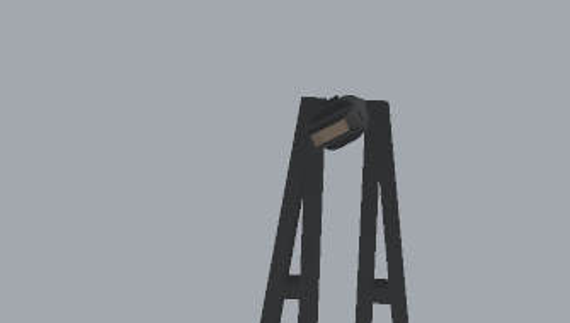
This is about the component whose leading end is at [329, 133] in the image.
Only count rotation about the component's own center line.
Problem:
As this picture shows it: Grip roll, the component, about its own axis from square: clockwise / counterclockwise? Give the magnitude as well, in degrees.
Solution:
Counterclockwise, 29.3°

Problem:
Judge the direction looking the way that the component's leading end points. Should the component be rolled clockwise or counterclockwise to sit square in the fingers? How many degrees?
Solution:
Counterclockwise, 29.3°
